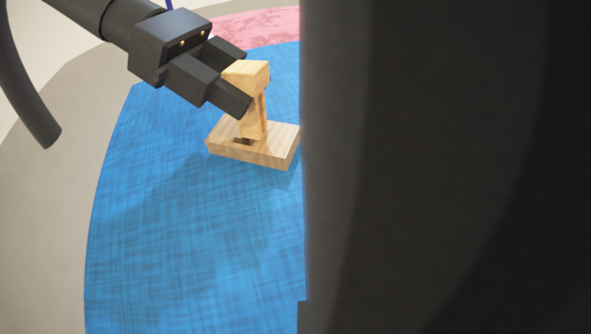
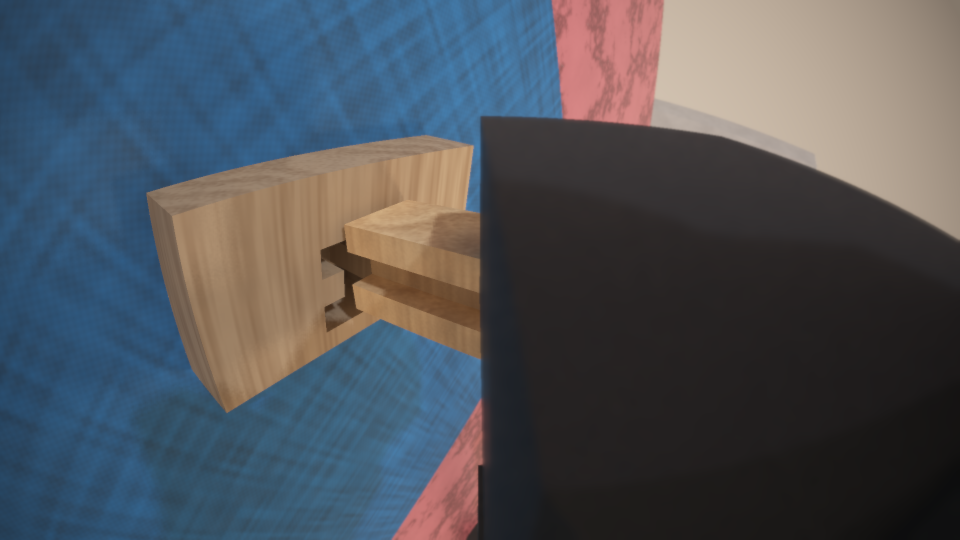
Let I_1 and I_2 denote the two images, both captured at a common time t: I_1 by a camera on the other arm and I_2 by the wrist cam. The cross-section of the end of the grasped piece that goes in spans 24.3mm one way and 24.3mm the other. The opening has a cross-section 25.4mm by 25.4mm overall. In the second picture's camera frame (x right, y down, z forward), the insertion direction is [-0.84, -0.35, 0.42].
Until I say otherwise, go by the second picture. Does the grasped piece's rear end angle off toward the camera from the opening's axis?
yes
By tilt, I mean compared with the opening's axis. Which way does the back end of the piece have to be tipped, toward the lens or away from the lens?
Away from the lens
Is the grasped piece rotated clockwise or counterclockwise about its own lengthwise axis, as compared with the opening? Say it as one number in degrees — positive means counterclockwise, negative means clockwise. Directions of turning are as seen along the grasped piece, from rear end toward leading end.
+2.5
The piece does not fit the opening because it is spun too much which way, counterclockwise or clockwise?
counterclockwise
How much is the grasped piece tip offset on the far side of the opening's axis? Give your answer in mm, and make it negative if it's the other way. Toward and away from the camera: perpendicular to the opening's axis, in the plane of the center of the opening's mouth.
+1.6
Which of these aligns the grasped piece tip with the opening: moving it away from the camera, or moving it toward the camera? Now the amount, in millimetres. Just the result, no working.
toward, 1.6 mm
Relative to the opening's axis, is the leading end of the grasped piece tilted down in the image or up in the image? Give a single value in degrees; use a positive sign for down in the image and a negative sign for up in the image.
+5.6
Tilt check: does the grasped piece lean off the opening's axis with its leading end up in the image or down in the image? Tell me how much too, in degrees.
down, 5.6°
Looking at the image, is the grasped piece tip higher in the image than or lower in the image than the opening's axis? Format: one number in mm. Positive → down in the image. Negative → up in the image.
-9.0
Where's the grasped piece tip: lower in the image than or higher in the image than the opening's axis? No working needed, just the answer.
higher
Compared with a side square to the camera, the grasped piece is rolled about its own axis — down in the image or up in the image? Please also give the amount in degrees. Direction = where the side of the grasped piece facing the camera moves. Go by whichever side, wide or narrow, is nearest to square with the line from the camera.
down, 31.6°
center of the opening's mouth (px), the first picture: (246, 136)
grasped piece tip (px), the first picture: (254, 132)
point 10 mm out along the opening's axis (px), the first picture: (244, 129)
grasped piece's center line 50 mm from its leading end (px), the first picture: (248, 93)
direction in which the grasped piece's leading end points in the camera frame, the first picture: [0.01, 0.70, 0.71]
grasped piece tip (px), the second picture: (378, 251)
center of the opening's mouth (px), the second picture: (358, 276)
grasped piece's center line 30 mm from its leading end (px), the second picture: (468, 277)
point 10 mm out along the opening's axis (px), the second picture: (383, 290)
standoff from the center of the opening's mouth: 1.6 mm
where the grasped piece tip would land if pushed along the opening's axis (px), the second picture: (375, 249)
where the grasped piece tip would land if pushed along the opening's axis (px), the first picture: (254, 133)
